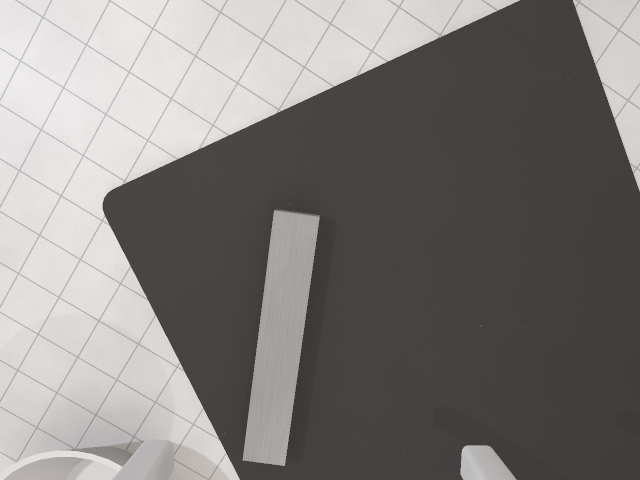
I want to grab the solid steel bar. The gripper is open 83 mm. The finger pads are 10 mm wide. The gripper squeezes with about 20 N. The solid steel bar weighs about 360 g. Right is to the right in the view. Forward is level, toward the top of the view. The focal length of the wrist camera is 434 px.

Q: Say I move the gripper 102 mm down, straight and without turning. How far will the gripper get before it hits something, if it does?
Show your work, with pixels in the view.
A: Path of the gripper's tip: (317, 459) to (319, 335)
Height above the table: 134 mm to 32 mm
Nothing is in the way.
Answer: All the way

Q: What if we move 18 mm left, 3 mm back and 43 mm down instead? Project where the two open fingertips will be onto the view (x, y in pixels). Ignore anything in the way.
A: (165, 394) and (379, 398)

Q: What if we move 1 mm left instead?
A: (170, 456) and (457, 461)

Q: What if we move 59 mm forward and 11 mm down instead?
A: (177, 248) and (458, 253)

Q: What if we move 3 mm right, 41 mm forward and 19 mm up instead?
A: (151, 344) and (508, 350)

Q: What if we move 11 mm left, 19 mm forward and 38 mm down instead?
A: (175, 345) and (399, 349)

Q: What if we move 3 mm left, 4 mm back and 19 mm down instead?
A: (185, 432) and (434, 436)
